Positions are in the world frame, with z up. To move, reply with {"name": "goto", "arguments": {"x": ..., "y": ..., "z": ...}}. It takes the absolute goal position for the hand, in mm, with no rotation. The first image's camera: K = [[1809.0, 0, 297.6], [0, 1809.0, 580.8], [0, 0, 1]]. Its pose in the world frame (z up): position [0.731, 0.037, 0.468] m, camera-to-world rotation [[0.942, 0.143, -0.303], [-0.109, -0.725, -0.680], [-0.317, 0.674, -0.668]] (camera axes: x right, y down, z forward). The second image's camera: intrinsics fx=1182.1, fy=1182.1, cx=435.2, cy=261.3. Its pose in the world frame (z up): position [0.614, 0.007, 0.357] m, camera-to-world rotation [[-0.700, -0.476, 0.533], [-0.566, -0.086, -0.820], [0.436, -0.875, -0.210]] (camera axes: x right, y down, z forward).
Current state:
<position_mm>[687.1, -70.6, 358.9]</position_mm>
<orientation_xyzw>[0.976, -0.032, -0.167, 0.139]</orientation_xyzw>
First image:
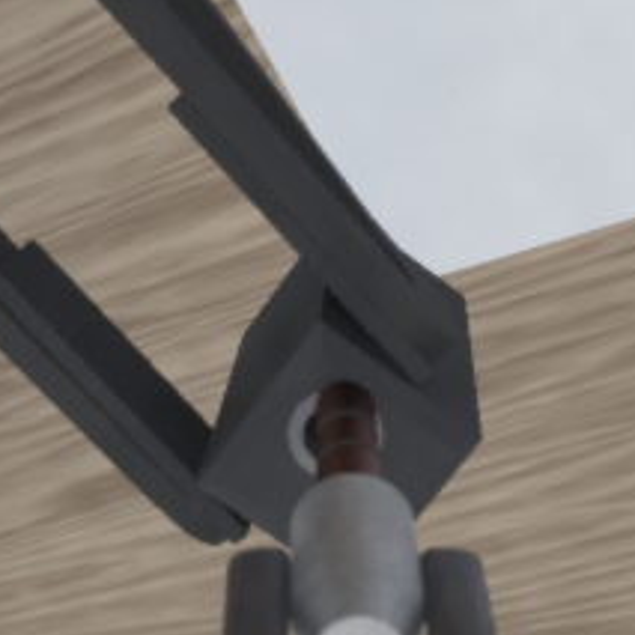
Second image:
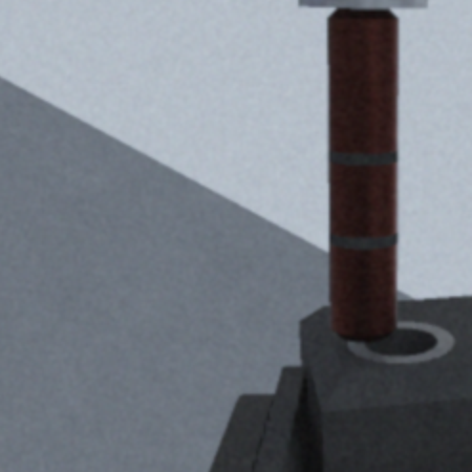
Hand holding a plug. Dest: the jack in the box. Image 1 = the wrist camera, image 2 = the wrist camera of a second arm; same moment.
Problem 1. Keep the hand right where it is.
{"name": "goto", "arguments": {"x": 687.1, "y": -70.6, "z": 358.9}}

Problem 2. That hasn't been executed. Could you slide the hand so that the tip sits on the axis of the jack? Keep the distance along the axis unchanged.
{"name": "goto", "arguments": {"x": 686.2, "y": -74.1, "z": 360.6}}
